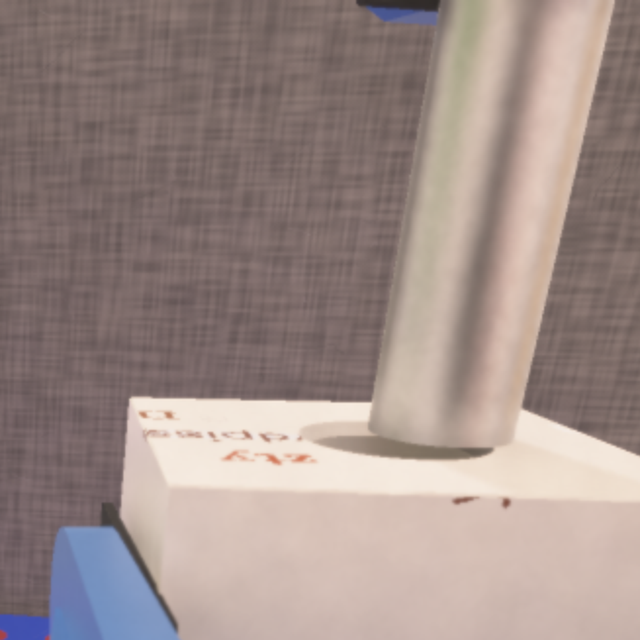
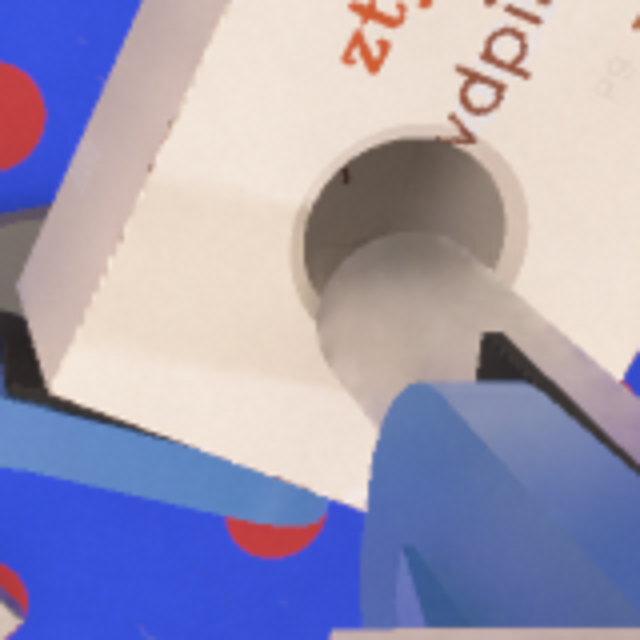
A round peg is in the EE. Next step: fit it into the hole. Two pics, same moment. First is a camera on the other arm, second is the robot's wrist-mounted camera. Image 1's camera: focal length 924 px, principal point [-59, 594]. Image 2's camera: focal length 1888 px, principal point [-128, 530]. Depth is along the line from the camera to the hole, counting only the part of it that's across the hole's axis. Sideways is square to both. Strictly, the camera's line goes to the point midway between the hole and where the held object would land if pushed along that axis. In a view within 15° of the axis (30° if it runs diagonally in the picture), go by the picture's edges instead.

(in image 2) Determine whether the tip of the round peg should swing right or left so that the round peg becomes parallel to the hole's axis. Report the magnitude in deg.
0°

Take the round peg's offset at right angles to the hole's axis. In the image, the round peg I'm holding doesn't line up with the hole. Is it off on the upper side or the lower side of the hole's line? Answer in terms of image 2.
lower

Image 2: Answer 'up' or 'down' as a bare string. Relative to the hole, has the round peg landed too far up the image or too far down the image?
down

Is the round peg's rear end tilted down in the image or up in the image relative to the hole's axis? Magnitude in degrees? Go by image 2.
0°
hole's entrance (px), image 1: [392, 438]
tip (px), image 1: [438, 433]
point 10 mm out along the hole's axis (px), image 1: [414, 323]
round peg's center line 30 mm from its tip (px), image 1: [513, 56]
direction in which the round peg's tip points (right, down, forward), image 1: [0.00, 0.93, 0.37]
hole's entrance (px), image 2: [409, 242]
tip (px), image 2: [403, 316]
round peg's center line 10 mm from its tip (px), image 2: [448, 364]
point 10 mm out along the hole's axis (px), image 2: [453, 286]
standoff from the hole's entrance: 0.0002 m
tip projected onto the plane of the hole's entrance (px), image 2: [403, 315]
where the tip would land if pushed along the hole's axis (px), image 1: [438, 435]

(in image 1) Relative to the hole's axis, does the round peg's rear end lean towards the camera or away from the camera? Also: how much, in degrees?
0°

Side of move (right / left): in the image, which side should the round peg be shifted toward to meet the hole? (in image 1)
Left

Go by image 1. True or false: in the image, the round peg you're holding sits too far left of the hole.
False
